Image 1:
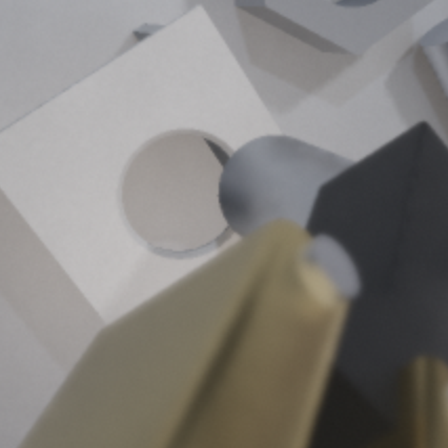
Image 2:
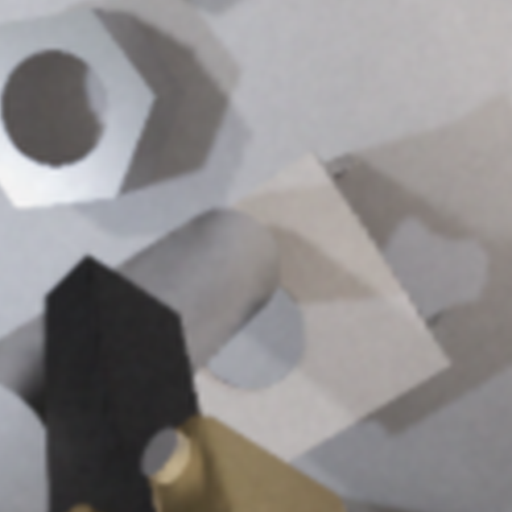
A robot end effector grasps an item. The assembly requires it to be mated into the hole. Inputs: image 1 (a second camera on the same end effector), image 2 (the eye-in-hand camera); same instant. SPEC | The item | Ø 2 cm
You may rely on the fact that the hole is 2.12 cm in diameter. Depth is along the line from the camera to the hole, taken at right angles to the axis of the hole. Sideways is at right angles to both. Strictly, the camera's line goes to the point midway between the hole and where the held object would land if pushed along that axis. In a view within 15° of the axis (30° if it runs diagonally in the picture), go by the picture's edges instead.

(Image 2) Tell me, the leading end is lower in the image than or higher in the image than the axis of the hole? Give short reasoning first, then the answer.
Leading end at [226, 264], hole at [246, 334]
Gap along the axis ≈ 7.3 mm
Pushed straight in, it lands at [237, 258]
Its miss has a component of 75.8 px toward the top of the picture
Scale that way ≈ 5.46 px/mm
Offset = 75.8 / 5.46 = 13.9 mm
Answer: Higher
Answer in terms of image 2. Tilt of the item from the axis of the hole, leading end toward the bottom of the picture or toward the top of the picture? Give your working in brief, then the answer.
Leading end at [226, 264]
50 mm back along its center line: [124, 344]
If it were straight, that would be at [123, 320]
The difference has a component of 23.7 px toward the bottom of the picture
At about 6.97 px/mm, that's 23.7 / 6.97 = 3.4 mm
Its tail end leans asin(3.4 / 50) = 4° that way, so its leading end points toward the top of the picture
Answer: Up
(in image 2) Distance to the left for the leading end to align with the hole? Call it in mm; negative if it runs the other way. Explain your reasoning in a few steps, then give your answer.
Leading end at [226, 264], hole at [246, 334]
Gap along the axis ≈ 7.3 mm
Pushed straight in, it lands at [237, 258]
Its miss has a component of 10.7 px to the left
Scale that way ≈ 5.35 px/mm
Offset = 10.7 / 5.35 = 2.0 mm
Answer: -2.0
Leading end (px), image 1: [274, 191]
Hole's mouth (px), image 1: [184, 194]
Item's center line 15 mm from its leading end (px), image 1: [299, 205]
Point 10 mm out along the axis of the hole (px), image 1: [200, 203]
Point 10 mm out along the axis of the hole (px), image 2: [230, 346]
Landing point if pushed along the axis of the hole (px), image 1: [261, 184]
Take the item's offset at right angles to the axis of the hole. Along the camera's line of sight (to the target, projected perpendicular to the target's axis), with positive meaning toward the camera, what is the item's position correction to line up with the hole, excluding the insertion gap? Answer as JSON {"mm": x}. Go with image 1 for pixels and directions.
{"mm": 11.7}
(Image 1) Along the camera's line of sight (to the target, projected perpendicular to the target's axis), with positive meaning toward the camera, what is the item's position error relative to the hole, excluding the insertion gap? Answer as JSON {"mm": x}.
{"mm": -11.7}
